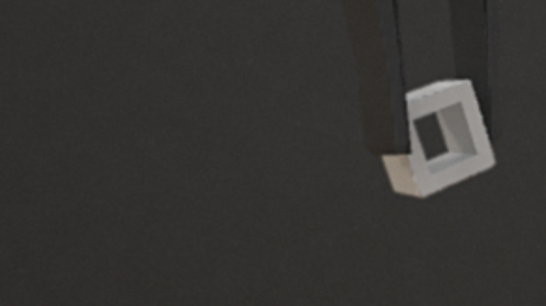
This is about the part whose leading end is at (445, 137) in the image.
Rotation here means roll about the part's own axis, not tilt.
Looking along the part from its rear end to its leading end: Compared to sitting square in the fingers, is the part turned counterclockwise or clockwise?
Clockwise
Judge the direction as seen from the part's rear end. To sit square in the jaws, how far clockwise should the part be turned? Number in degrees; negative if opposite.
-15.1
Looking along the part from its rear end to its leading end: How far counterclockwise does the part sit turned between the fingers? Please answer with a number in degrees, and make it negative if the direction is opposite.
-15.1
